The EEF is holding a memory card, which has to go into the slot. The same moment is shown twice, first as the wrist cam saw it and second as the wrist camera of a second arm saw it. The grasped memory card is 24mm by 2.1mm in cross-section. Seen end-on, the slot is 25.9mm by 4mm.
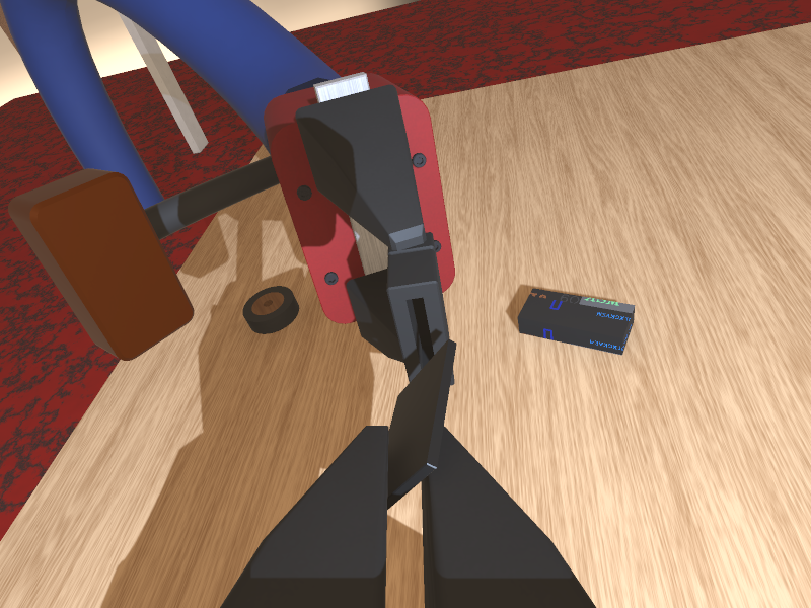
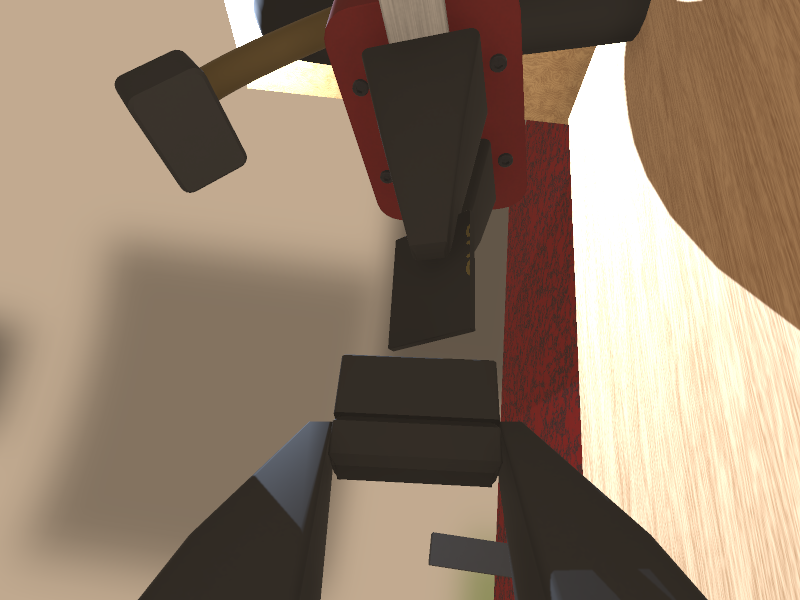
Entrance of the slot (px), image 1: (423, 341)
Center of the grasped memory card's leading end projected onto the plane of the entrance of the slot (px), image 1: (424, 348)
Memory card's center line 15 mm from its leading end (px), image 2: (431, 284)
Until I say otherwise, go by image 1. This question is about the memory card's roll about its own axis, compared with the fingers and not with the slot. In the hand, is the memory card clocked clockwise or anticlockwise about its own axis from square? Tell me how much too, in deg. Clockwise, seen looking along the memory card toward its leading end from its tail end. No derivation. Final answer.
27° clockwise
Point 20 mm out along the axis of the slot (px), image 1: (426, 403)
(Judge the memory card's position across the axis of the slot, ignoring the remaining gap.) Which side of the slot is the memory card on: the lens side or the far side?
the far side
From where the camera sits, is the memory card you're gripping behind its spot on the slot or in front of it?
Behind
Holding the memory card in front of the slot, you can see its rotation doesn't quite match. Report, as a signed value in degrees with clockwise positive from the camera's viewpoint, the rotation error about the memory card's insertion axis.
+39 degrees
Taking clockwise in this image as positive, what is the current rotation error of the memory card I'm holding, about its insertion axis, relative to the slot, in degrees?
+39°
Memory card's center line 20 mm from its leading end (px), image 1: (410, 441)
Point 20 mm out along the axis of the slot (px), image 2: (421, 299)
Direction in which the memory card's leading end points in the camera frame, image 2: [-0.06, 0.90, -0.44]
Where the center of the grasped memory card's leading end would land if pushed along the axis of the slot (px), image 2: (428, 370)
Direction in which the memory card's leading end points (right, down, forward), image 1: [0.18, -0.62, 0.76]
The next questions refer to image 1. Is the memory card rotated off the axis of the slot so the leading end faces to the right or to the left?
Right
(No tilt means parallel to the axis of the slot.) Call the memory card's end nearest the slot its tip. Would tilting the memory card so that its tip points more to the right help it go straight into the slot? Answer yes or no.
no
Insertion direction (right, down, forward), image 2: [-0.06, 0.79, -0.61]
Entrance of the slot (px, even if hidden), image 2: (418, 369)
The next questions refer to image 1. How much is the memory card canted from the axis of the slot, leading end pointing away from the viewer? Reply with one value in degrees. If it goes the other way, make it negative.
-1
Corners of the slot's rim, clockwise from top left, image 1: (405, 299), (423, 297), (438, 377), (423, 379)
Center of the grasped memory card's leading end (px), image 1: (425, 370)
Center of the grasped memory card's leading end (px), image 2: (429, 340)
